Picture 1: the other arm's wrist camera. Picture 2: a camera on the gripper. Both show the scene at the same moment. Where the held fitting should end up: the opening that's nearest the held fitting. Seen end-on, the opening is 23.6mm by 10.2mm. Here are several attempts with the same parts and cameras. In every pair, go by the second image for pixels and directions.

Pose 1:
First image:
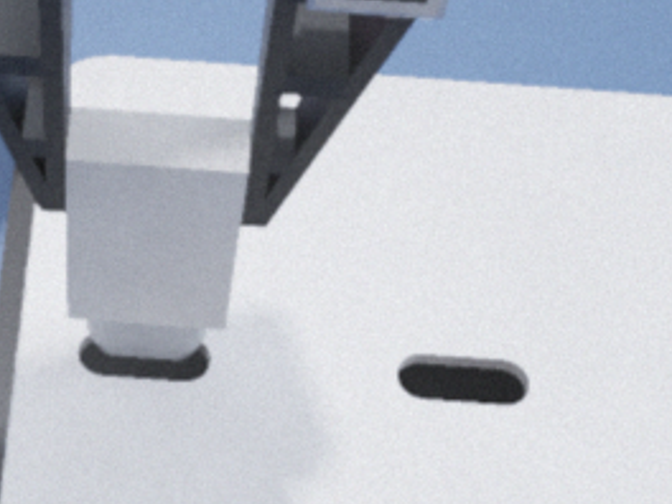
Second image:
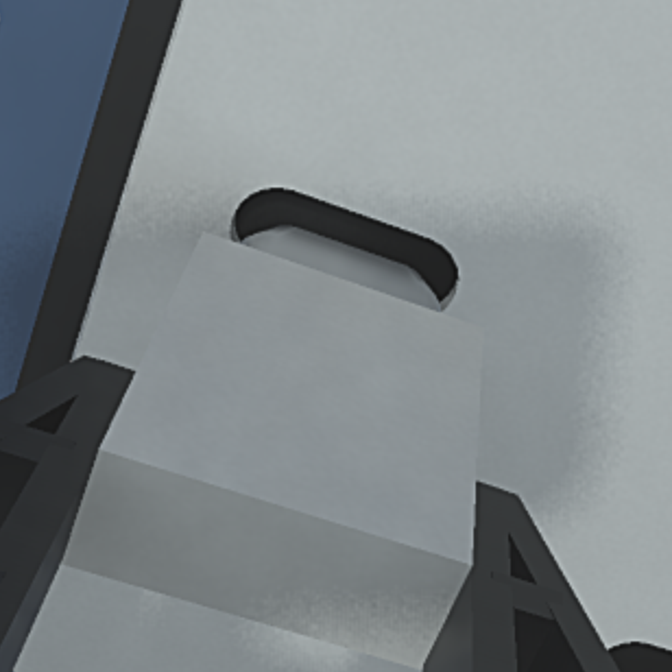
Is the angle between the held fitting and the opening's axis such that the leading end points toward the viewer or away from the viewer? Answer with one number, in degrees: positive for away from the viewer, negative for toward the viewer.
0
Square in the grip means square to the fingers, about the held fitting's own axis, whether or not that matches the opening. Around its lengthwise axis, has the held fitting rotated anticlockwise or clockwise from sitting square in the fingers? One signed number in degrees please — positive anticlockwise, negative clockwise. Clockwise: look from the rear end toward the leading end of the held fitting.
0
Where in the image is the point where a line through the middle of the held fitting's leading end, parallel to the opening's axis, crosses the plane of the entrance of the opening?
(345, 256)

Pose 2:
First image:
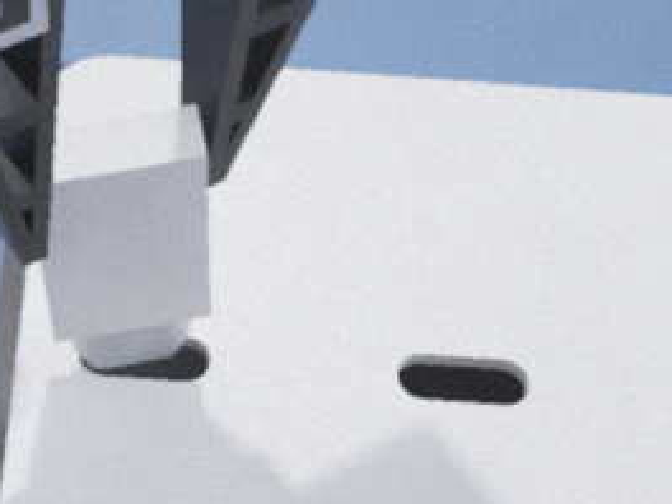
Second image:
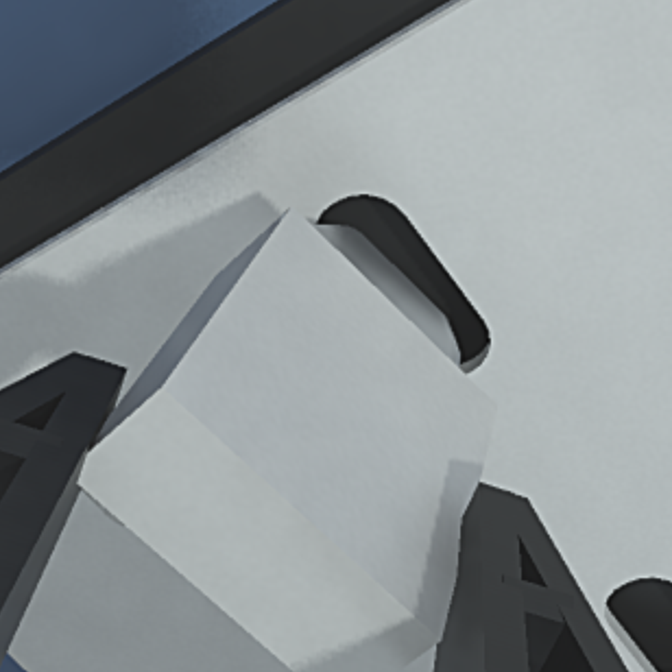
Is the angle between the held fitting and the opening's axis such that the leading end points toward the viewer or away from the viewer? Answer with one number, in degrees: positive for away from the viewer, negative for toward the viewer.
+4
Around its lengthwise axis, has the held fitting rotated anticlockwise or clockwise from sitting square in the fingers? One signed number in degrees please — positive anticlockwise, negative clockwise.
-24
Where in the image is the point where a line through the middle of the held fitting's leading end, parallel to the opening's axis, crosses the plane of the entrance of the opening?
(385, 279)
